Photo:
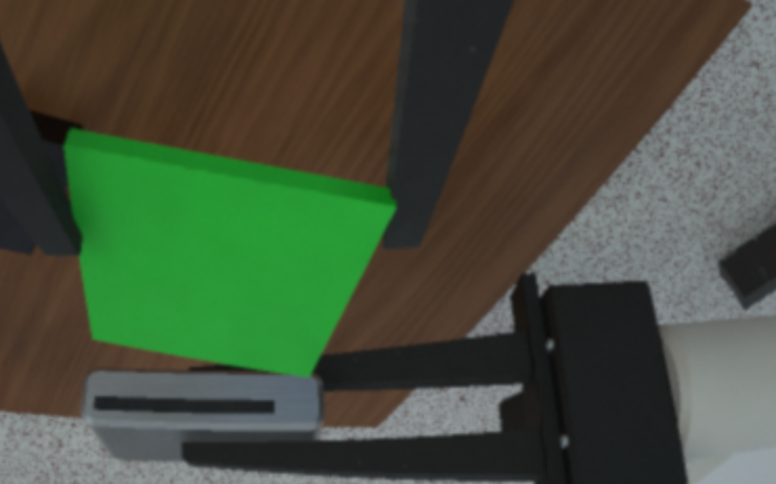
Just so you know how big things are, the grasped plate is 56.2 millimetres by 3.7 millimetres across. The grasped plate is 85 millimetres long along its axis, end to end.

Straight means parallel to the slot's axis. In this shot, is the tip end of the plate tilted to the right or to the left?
It's tilted to the left.
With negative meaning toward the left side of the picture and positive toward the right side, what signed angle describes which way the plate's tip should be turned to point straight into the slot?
+6.8°
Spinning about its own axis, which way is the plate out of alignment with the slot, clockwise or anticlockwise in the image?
It's out clockwise.
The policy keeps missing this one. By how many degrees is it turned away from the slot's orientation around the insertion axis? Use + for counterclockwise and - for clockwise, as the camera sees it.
-7.0°
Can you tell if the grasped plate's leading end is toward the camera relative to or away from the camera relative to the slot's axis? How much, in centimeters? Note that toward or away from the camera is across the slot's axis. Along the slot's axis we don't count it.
toward, 0.36 cm
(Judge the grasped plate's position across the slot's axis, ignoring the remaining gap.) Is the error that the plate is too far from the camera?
No
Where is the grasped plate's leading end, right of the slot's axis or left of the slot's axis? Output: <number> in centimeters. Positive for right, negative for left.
+0.87
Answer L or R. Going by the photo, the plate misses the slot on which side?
R
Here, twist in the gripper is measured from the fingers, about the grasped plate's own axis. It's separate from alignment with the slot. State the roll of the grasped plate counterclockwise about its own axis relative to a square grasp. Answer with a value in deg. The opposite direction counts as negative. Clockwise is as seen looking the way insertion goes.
-7.2
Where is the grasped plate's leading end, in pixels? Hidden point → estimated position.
[201, 353]
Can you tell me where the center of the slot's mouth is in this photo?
[183, 405]
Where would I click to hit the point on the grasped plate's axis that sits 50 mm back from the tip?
[215, 264]
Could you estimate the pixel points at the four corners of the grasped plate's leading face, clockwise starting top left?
[95, 326], [310, 364], [308, 377], [92, 339]
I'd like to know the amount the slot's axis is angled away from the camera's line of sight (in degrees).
18.1°
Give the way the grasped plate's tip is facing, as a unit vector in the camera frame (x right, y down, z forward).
[-0.21, 0.54, 0.81]
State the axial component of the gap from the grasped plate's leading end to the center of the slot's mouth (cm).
4.98 cm
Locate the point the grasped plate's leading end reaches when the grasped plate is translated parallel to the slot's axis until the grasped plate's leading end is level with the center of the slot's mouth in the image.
[213, 410]
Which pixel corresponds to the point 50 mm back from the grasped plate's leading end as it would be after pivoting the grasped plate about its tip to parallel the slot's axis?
[184, 263]
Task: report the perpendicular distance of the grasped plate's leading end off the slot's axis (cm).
0.94 cm
